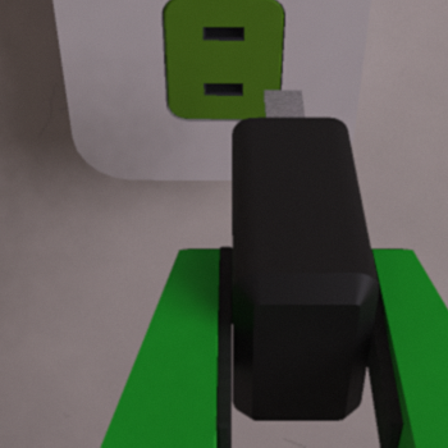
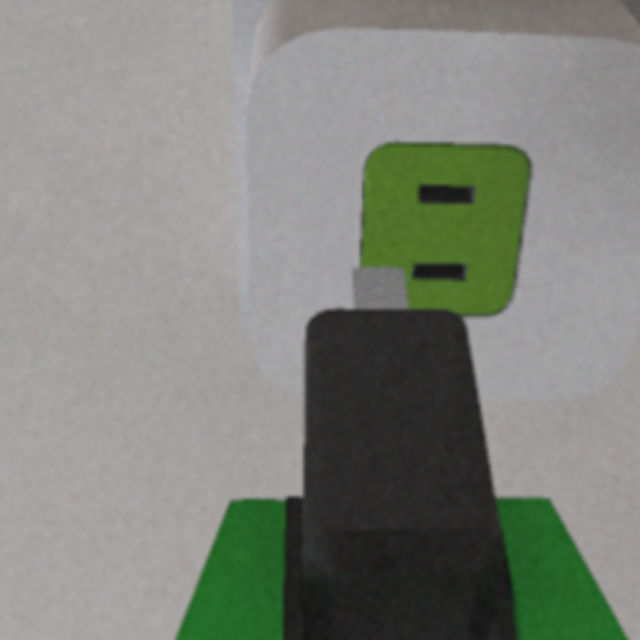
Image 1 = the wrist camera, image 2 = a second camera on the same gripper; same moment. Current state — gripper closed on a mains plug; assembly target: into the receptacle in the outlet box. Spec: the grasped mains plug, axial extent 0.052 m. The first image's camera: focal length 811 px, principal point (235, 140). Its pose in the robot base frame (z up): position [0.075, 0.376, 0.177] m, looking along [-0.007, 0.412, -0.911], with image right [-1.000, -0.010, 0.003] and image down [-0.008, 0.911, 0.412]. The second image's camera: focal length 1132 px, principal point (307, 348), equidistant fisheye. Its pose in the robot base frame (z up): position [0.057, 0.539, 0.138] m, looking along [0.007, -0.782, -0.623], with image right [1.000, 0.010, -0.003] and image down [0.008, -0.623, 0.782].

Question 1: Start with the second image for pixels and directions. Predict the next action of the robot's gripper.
Shift the mains plug 10 mm right and 2 mm away from the camera. Then push it straight in.
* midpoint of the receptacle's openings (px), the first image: (223, 62)
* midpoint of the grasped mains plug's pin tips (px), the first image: (281, 122)
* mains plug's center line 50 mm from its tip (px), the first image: (301, 356)
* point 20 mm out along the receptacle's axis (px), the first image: (222, 124)
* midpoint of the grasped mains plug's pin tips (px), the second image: (375, 313)
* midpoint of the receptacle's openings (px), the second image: (443, 233)
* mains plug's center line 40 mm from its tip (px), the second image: (392, 558)
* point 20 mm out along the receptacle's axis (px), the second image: (458, 319)
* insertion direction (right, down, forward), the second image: [0.00, -0.61, 0.79]
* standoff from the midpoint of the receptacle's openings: 19 mm
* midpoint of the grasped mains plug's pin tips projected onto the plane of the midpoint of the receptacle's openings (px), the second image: (368, 231)
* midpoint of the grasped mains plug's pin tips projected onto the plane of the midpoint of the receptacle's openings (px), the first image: (277, 63)
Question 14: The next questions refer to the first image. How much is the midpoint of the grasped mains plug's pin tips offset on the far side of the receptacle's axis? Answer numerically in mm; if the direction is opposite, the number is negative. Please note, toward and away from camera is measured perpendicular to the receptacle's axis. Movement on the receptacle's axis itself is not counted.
1
